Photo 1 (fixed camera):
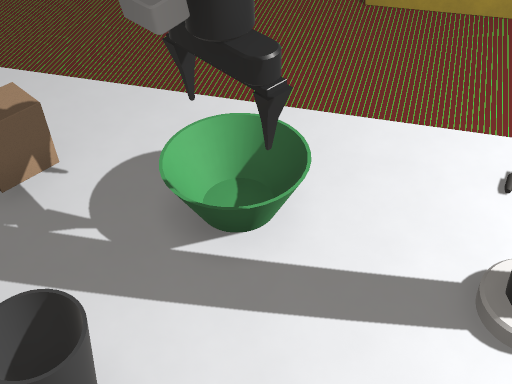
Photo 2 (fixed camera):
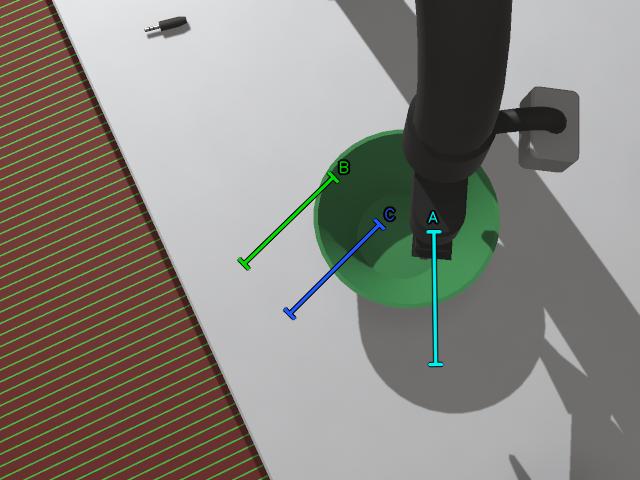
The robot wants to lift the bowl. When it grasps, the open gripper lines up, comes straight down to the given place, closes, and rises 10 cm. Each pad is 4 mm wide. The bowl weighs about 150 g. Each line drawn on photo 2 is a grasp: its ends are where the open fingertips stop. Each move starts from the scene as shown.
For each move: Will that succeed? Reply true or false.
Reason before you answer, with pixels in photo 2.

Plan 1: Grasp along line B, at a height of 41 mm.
Open fingertips: (243, 263) and (333, 177)
Way in: a finger hits the bowl at (334, 165).
Answer: false

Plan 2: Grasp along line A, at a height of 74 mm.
Open fingertips: (435, 364) and (433, 231)
Way in: clear.
Between the pads: nothing. They close 11 mm short of it.
Answer: false
